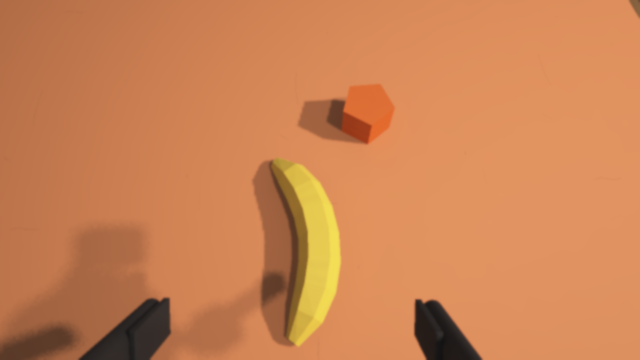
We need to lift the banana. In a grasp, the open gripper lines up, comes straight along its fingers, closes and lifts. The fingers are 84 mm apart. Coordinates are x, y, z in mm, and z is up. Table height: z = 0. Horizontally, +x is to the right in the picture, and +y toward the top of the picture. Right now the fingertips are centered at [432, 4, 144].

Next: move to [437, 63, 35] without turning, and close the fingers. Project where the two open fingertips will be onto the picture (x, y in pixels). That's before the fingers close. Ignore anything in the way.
[249, 239] and [377, 240]

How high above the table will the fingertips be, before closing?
35 mm

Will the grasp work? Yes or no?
No
